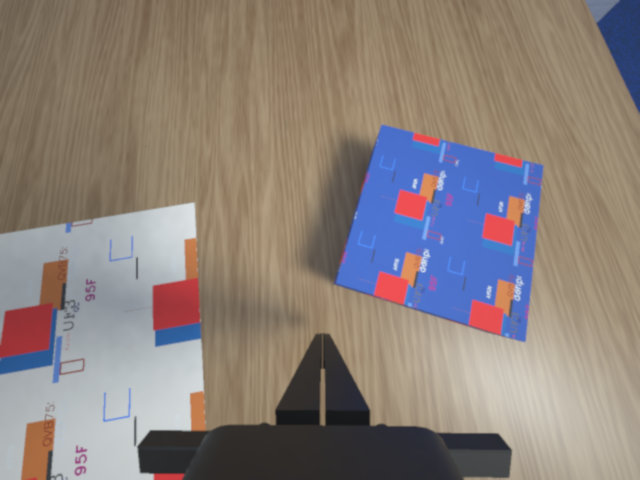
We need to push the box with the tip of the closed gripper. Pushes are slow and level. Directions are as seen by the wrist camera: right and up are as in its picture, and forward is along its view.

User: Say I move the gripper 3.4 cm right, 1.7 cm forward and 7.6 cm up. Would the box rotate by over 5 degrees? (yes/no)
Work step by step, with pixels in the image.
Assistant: The push goes from [322, 336] to [372, 212].
In the image, it goes mostly up.
The center of mass is at [433, 227].
The push's line passes left of the center of mass.
Pushing up, left of the center of mass, turns it clockwise.
Answer: yes

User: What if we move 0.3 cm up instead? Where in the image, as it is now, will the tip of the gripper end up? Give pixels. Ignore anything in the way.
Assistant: [322, 331]

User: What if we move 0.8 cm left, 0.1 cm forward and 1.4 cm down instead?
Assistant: [309, 359]
